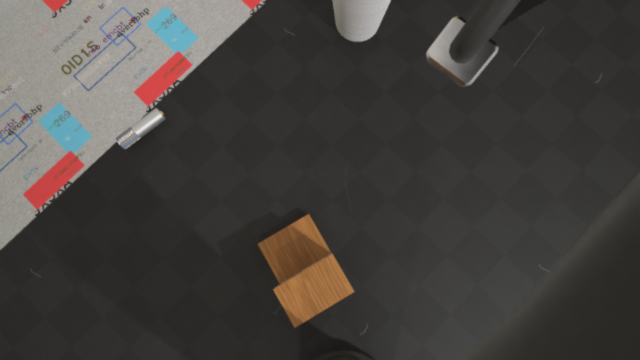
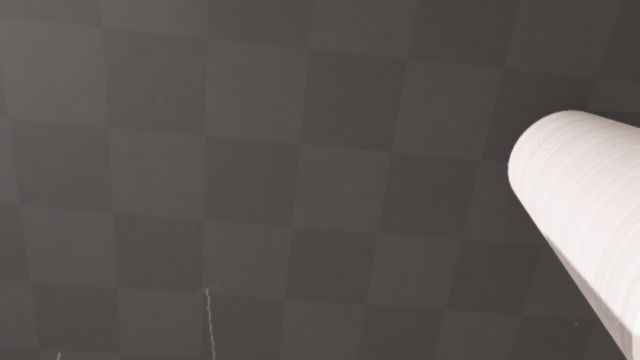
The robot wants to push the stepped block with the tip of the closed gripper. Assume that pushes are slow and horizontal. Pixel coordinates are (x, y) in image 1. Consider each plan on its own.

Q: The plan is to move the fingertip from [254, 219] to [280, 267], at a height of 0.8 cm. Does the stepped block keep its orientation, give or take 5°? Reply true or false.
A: false

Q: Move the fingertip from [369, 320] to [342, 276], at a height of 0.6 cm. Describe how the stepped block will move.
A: It slides, and turns counterclockwise by about 35° (seen from above).

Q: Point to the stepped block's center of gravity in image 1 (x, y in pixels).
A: [310, 279]
